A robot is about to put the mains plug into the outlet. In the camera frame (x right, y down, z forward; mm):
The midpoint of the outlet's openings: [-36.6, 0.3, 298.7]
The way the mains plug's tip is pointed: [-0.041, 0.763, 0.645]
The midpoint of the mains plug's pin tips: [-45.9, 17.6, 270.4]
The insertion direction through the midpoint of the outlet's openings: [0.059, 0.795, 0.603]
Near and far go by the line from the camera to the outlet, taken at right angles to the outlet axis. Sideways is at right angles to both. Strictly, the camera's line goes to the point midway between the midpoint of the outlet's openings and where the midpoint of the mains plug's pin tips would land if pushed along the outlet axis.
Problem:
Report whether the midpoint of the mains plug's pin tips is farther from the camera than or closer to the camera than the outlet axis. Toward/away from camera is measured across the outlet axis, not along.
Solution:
closer

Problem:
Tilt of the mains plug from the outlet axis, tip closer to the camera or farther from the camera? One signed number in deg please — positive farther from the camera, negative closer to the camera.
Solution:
4

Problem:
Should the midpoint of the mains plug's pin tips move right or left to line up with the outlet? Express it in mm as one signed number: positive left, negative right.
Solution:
-16.4

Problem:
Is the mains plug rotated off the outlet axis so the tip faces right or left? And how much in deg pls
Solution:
5° left
